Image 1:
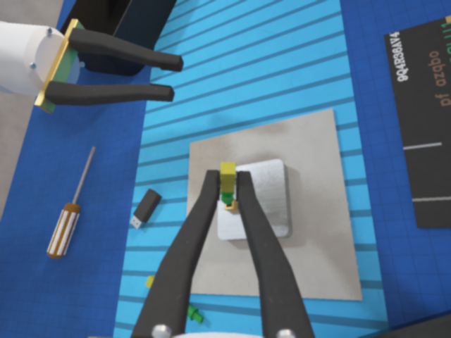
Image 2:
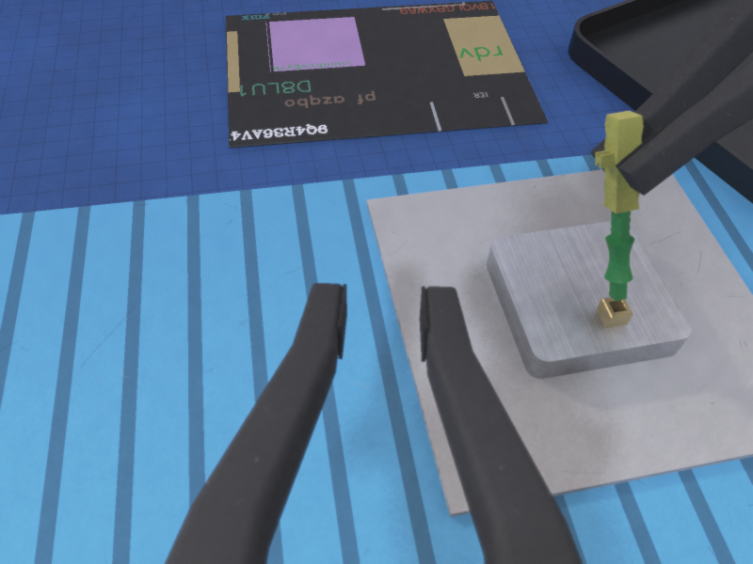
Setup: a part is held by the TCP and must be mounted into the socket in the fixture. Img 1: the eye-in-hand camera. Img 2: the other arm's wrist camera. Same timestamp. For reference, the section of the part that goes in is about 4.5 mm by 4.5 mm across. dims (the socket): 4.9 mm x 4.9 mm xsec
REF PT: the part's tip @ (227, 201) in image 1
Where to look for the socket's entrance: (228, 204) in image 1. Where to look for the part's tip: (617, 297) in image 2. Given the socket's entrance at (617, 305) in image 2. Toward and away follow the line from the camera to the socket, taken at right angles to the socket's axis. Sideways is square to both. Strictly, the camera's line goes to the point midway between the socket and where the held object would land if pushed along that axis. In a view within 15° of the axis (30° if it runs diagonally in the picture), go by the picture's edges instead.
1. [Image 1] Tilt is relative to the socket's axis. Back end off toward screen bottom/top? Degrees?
Toward screen top, 16°

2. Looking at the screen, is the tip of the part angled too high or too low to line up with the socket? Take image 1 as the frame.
Too low

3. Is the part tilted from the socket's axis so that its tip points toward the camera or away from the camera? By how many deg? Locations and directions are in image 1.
away, 24 degrees

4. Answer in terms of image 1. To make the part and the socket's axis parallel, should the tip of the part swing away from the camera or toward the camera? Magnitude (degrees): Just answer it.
toward, 24 degrees
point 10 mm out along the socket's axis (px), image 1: (223, 201)
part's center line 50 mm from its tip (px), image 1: (227, 178)
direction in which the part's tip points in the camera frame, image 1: [0.00, 0.40, 0.91]
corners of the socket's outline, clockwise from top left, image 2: (608, 301), (621, 299), (626, 310), (614, 312)
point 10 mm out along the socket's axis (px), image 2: (626, 289)
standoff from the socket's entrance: 4 mm
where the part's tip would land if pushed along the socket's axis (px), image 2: (614, 304)
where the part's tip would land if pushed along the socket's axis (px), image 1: (229, 202)

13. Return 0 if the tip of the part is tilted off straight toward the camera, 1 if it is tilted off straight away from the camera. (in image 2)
0

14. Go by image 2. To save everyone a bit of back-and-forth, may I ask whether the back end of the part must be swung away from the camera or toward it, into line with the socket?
Toward
